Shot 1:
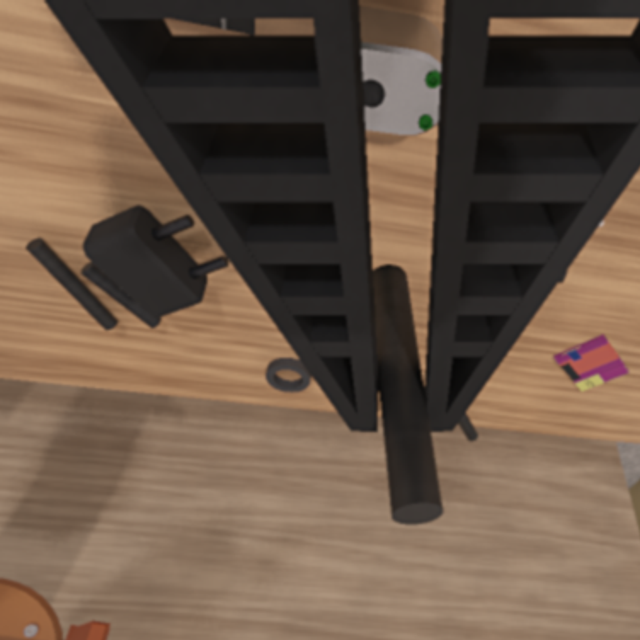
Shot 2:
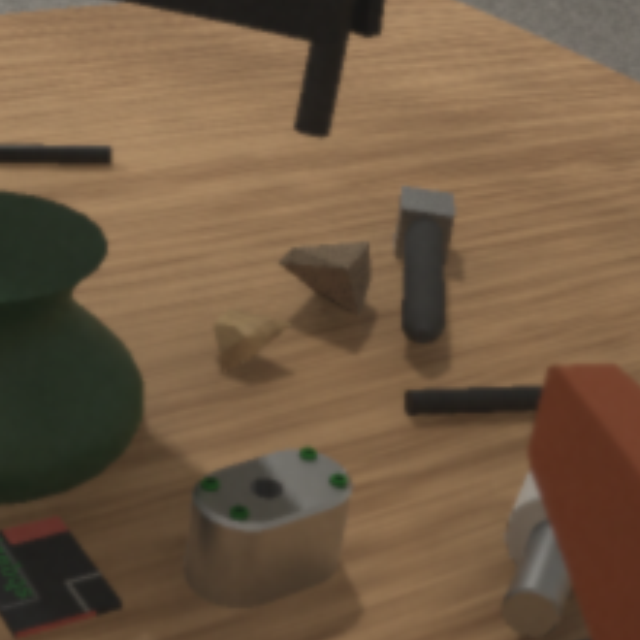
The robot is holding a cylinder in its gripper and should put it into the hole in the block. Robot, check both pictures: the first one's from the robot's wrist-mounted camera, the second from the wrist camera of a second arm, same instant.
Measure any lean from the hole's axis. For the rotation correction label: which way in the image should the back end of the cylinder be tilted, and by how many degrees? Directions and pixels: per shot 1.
Left, 6°
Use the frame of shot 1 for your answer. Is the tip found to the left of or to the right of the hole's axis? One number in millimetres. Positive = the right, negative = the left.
5.0
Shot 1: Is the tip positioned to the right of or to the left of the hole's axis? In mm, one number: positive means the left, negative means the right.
-5.0
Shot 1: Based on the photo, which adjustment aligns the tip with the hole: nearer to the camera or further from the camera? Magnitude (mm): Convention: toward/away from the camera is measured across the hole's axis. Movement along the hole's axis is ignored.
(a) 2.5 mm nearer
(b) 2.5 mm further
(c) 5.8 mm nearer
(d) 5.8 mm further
d
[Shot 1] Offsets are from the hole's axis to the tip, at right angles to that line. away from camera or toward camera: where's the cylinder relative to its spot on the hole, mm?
toward camera, 5.8 mm
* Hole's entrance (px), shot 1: (371, 93)
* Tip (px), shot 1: (387, 279)
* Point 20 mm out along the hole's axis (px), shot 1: (368, 135)
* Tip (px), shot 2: (311, 131)
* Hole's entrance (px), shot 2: (266, 488)
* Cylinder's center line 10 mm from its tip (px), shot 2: (321, 79)
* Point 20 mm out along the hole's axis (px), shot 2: (278, 406)
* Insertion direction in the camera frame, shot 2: [-0.03, 0.87, 0.50]
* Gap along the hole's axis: 75.4 mm
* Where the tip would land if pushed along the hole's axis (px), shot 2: (268, 467)
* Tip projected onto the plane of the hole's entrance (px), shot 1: (392, 71)
